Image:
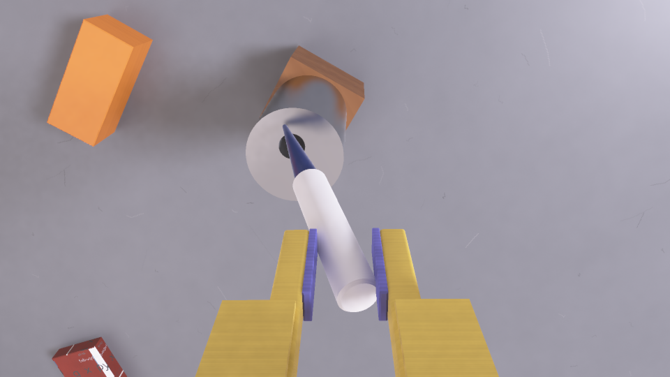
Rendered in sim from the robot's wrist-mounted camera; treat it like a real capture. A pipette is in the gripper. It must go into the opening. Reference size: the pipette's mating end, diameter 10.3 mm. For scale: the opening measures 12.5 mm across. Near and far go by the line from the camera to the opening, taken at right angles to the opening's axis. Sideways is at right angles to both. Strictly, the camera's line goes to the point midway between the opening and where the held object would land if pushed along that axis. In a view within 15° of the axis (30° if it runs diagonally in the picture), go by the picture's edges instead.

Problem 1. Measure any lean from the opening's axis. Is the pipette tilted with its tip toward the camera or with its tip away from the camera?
It's tilted 4° with its tip toward the camera.

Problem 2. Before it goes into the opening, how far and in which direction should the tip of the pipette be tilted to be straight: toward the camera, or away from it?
4° away from the camera

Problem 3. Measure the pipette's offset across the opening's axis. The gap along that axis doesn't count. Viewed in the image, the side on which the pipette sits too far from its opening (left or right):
Left

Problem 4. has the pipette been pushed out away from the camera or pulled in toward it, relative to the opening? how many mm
pulled in toward the camera, 8.8 mm

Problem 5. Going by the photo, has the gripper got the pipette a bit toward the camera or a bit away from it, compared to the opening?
A bit toward the camera, 8.8 mm.

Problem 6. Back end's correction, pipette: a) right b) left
b

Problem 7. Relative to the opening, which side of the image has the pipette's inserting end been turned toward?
Left
